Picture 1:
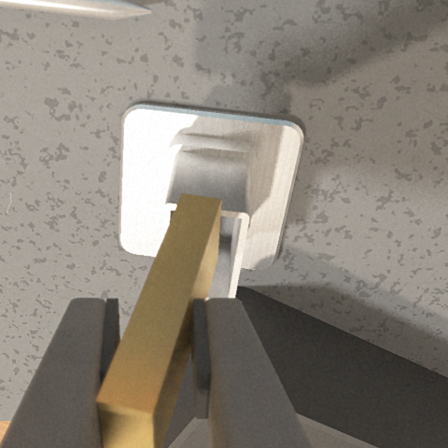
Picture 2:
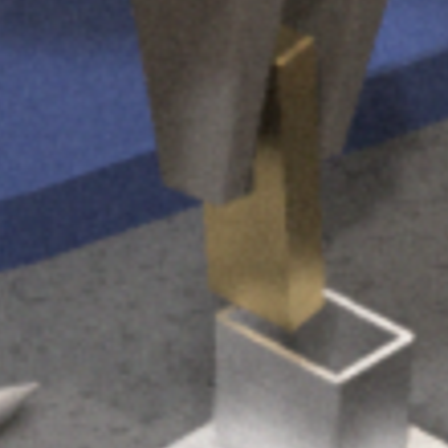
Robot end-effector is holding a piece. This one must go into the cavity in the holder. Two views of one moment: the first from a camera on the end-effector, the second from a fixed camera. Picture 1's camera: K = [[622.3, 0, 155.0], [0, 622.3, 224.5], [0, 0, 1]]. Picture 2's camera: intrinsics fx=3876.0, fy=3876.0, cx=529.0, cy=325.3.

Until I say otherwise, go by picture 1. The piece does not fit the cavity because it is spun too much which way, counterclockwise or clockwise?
counterclockwise
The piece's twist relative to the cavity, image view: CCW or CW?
CCW
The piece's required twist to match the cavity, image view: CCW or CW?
CW
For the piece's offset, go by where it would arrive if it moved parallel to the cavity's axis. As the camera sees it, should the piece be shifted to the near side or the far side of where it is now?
the far side
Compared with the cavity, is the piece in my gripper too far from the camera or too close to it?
It's too close to the camera.
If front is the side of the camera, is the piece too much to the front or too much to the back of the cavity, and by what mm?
Too much to the front, 10.1 mm.
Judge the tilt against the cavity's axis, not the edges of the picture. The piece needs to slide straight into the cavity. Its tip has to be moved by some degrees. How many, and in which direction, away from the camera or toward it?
3 degrees, away from the camera.
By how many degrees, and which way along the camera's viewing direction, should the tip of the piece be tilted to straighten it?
3° away from the camera
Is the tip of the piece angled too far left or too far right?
Too far right
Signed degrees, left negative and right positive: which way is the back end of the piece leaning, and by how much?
-8°
